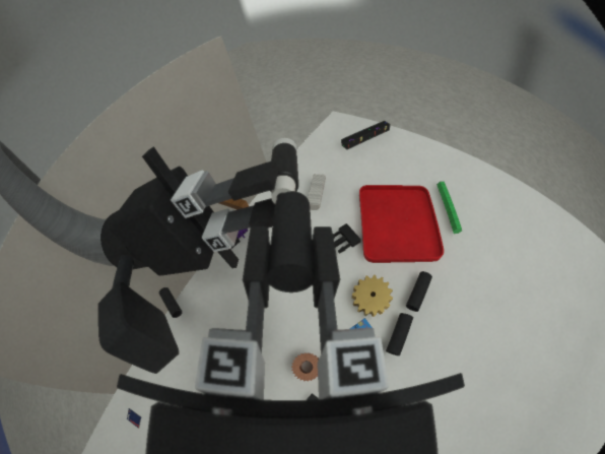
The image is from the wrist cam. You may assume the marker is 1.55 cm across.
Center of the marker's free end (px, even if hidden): (282, 206)
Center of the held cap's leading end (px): (292, 205)
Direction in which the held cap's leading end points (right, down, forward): [0.03, -0.68, 0.73]
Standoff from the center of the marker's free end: 2 mm
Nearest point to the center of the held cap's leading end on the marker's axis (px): (282, 209)
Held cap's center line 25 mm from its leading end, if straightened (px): (293, 237)
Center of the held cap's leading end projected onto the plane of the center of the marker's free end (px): (292, 202)
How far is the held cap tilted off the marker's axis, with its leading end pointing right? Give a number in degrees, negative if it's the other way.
2
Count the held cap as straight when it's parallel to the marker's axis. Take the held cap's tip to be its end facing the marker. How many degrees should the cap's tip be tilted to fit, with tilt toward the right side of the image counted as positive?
-2°
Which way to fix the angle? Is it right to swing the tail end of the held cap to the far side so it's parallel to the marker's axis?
Yes
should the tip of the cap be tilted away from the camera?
no
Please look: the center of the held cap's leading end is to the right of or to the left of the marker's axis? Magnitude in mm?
6 mm right
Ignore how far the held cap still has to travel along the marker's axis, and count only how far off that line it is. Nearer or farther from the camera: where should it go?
farther
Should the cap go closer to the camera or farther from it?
Farther
